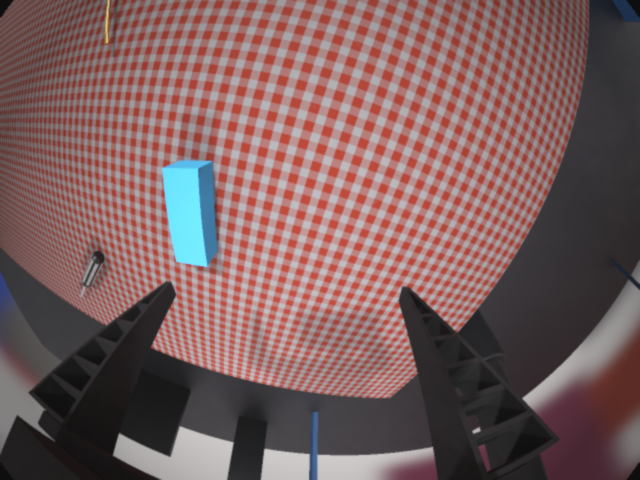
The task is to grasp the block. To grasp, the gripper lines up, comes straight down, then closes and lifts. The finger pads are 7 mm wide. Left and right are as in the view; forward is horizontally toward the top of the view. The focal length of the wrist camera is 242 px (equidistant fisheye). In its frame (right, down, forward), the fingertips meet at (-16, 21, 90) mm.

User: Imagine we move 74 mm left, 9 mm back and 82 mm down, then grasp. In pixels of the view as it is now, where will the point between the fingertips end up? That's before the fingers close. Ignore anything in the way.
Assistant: (200, 225)

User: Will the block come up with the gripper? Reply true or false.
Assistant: true

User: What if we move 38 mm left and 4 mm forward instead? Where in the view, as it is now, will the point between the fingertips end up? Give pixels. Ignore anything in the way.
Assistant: (190, 282)

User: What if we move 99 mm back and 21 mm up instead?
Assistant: (294, 427)

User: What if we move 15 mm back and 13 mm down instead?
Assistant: (285, 299)

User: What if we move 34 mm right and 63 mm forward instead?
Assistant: (385, 119)

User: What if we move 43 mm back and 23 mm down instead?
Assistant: (292, 323)

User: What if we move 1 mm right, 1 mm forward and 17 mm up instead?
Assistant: (275, 326)

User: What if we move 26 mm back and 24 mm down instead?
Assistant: (289, 301)

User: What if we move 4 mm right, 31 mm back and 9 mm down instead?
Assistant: (296, 328)
